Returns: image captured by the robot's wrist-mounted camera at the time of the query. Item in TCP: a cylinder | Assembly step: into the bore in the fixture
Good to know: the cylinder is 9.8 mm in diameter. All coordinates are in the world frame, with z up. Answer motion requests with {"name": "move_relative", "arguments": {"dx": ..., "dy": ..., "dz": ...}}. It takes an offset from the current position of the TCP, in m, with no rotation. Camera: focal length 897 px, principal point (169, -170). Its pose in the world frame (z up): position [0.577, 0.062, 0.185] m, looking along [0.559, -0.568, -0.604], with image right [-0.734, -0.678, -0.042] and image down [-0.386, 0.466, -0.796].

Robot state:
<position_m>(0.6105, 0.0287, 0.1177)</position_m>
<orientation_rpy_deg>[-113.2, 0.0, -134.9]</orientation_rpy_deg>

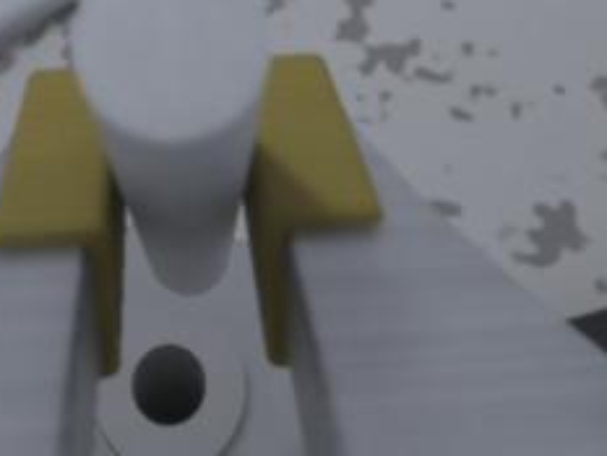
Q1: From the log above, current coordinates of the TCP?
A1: (0.6105, 0.0287, 0.1177)
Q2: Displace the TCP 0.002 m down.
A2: {"name": "move_relative", "arguments": {"dx": 0.0000, "dy": 0.0000, "dz": -0.0020}}
